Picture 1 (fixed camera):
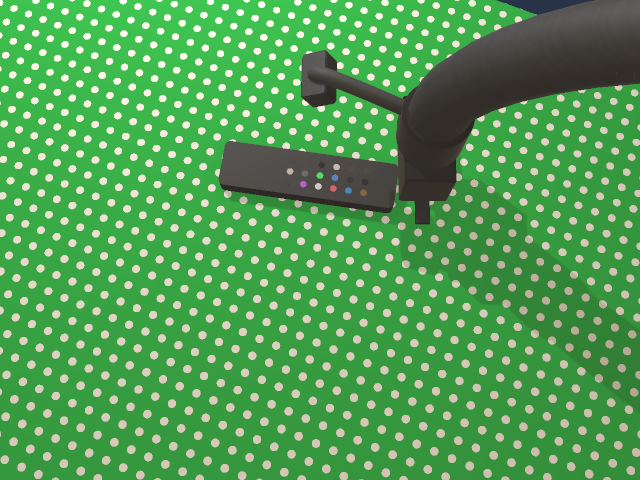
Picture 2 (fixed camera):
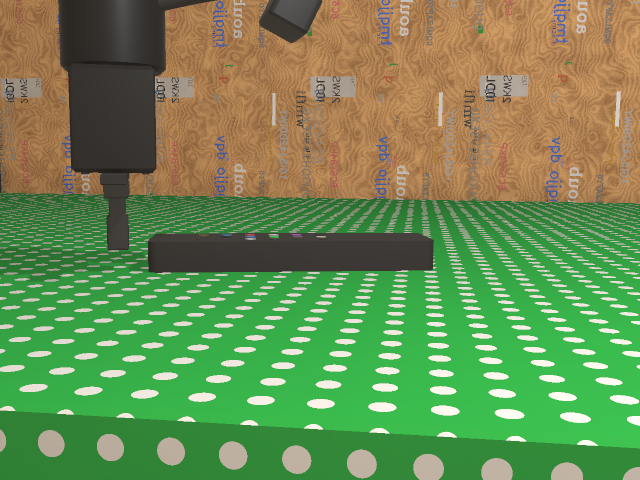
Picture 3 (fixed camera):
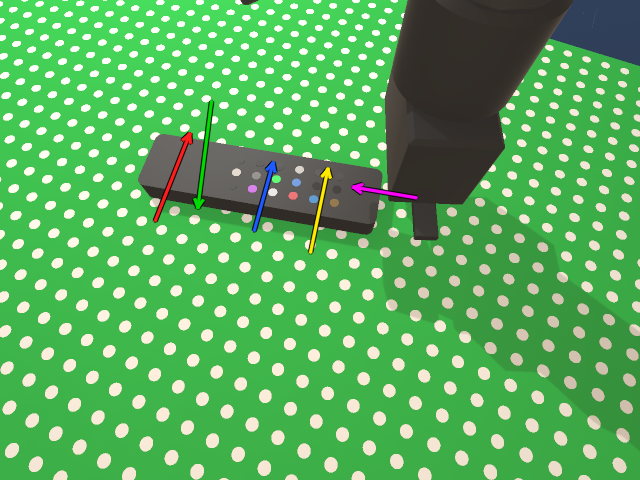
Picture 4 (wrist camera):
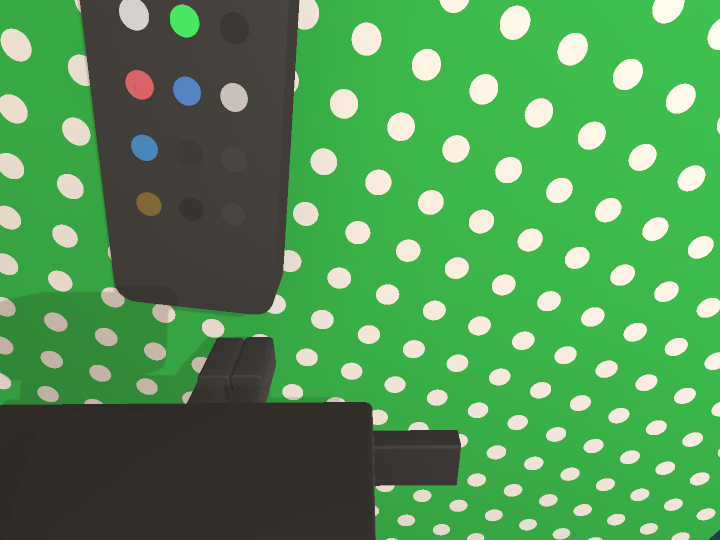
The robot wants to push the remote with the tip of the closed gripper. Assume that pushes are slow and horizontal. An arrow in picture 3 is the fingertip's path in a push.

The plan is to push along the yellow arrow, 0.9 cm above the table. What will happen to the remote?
It slides, and turns counterclockwise by about 30° (seen from above).
